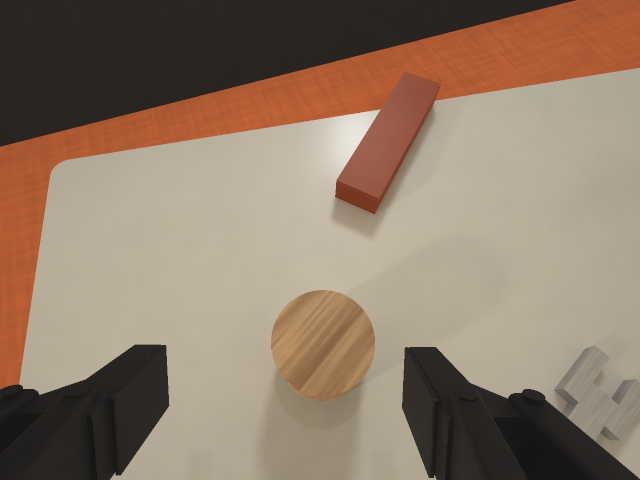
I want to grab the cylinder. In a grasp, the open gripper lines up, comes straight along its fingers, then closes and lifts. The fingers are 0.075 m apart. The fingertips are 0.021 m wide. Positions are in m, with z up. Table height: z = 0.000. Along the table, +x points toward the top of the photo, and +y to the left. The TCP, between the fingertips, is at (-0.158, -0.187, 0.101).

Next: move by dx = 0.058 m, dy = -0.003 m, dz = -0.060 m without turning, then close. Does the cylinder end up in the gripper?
No
